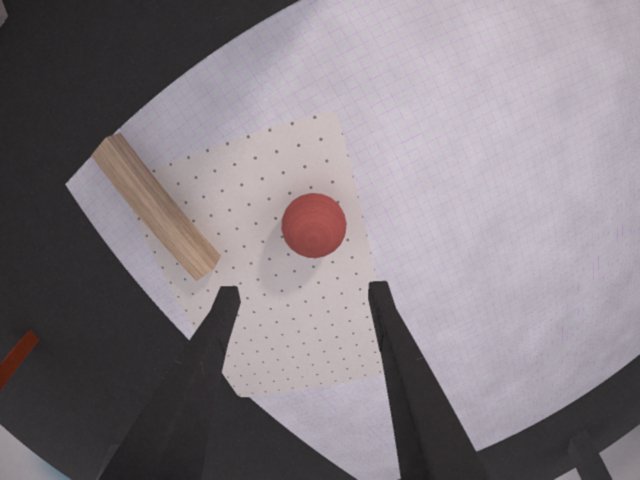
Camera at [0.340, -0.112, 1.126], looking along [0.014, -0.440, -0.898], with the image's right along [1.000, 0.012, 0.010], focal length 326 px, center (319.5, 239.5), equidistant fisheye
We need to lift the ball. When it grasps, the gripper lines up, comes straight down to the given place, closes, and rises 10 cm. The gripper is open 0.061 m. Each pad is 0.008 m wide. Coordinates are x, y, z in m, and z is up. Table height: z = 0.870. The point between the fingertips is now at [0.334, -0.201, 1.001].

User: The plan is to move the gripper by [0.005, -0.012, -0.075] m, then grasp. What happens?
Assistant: The fingers miss it, and close on air.
